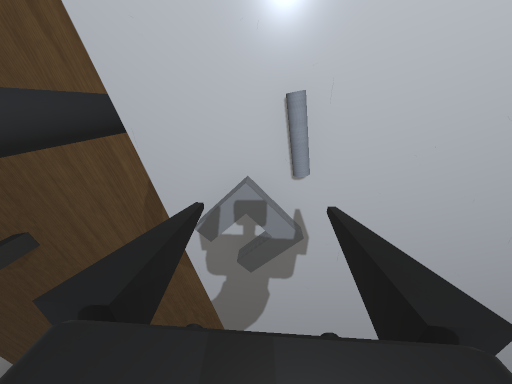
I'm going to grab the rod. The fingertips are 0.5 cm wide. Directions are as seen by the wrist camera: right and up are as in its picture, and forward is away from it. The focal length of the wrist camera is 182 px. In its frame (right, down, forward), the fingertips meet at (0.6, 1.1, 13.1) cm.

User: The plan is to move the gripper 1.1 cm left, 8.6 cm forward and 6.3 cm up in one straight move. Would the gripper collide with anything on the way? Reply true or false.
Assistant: true
